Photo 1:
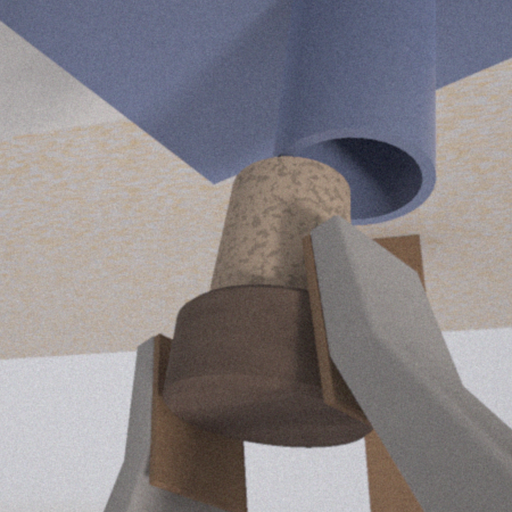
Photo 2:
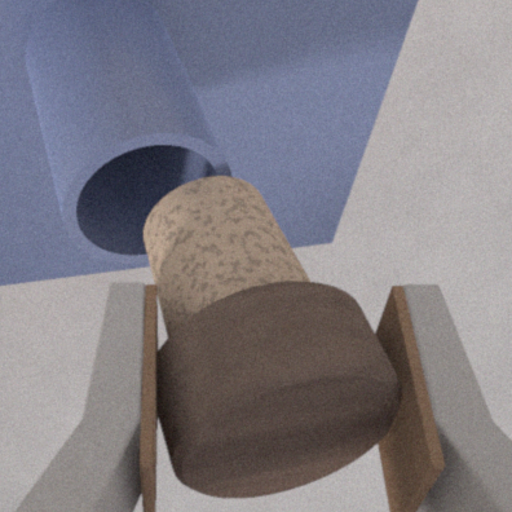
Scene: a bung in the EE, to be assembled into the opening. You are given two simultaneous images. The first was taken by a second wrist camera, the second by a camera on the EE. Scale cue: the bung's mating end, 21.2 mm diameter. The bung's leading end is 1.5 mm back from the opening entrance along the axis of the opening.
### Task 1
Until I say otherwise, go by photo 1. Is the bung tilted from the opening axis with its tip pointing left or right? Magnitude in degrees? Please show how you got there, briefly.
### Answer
Tip at [290, 193]
30 mm back along its center line: [272, 362]
If it were straight, that would be at [271, 362]
The difference has a component of 0.6 px right
At about 6.95 px/mm, that's 0.6 / 6.95 = 0.1 mm
Its tail end leans asin(0.1 / 30) = 0° that way
Answer: 0°

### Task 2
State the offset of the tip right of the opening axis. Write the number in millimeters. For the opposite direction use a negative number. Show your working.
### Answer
Tip at [290, 193], opening at [350, 181]
Gap along the axis ≈ 1.5 mm
Pushed straight in, it lands at [291, 185]
Its miss has a component of 58.6 px left
Scale that way ≈ 6.24 px/mm
Offset = 58.6 / 6.24 = 9.4 mm
Answer: -9.4

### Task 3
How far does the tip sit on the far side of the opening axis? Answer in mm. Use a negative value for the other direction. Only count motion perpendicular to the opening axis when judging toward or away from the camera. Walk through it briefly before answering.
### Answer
Photo 1: tip at [290, 193], opening at [350, 181]
Photo 2: tip at [204, 224], opening at [149, 203]
Let g be the gap along the axis, d the offset away from photo 1's camera, and s the offset to the right in photo 1
s ≈ -9.4 mm
In photo 1 it looks 2.1 mm out along the axis: 0.8 g + 0.59 d + 0.03 s = 2.1
In photo 2 it looks 5.7 mm out along the axis: 0.71 g - 0.41 d - 0.57 s = 5.7
Solving: g = 1.6 mm, d = 1.9 mm
Answer: 1.9

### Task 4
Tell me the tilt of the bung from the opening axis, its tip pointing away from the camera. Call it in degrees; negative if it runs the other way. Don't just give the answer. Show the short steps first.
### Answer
If it were straight, the bung would be seen about 55° from end-on
It's seen about 55° from end-on
Its tail end leans 55 - 55 = 0°
Answer: 0
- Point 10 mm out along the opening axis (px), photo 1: [347, 234]
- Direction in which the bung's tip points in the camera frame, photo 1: [0.16, -0.88, 0.44]
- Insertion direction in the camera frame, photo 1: [0.17, -0.88, 0.44]
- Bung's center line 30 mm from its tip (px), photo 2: [268, 385]
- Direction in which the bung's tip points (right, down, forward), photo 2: [-0.24, -0.75, 0.62]
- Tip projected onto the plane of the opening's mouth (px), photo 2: [201, 217]
